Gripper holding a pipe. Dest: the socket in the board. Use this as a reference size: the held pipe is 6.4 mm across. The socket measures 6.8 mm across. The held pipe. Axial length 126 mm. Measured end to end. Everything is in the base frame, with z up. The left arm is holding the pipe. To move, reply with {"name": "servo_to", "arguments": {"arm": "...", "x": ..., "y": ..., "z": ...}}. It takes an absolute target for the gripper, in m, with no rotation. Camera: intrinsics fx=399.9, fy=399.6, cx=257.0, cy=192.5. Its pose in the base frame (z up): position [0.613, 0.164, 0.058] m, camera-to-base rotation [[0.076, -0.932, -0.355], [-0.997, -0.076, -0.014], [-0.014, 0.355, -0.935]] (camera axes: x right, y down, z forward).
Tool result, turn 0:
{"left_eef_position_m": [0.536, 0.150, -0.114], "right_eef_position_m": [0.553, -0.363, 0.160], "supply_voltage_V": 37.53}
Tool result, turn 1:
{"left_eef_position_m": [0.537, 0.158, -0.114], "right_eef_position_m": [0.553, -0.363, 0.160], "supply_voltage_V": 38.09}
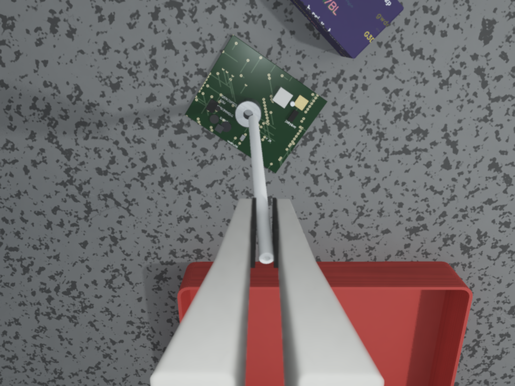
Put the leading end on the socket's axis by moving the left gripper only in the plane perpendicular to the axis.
{"name": "servo_to", "arguments": {"arm": "left", "x": 0.538, "y": 0.162, "z": -0.114}}
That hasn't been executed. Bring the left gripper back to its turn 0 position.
{"name": "servo_to", "arguments": {"arm": "left", "x": 0.536, "y": 0.150, "z": -0.114}}
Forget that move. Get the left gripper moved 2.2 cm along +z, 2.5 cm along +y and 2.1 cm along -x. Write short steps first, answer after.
Now at [0.537, 0.158, -0.114]
Move by [-0.021, 0.025, 0.022]
x: 0.537 - 0.021 = 0.516
y: 0.158 + 0.025 = 0.183
z: -0.114 + 0.022 = -0.092
So: {"name": "servo_to", "arguments": {"arm": "left", "x": 0.516, "y": 0.183, "z": -0.092}}
